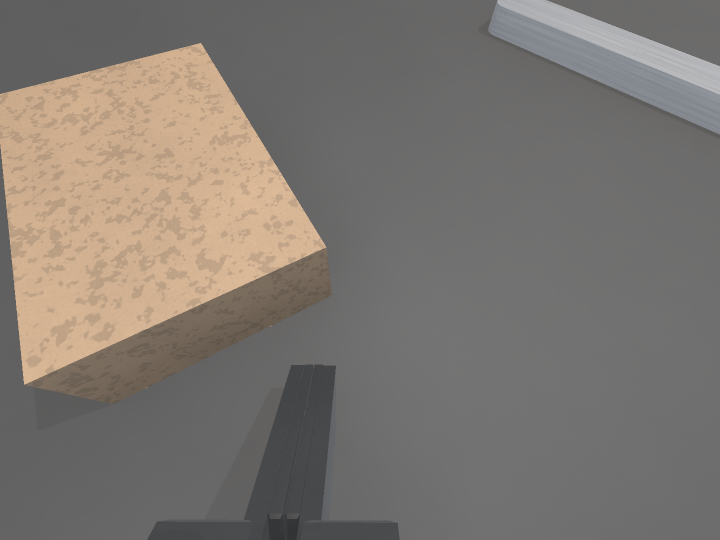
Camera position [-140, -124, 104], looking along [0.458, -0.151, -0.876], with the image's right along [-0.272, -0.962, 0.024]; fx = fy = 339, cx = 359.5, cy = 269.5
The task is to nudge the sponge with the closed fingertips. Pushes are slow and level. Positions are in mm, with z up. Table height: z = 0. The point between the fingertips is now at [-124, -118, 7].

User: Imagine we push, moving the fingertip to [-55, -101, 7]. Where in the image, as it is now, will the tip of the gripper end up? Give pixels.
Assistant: [226, 213]

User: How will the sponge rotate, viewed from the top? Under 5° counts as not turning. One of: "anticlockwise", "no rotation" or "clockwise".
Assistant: anticlockwise

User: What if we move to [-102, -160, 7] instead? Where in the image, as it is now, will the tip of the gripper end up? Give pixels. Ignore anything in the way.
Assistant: [431, 289]
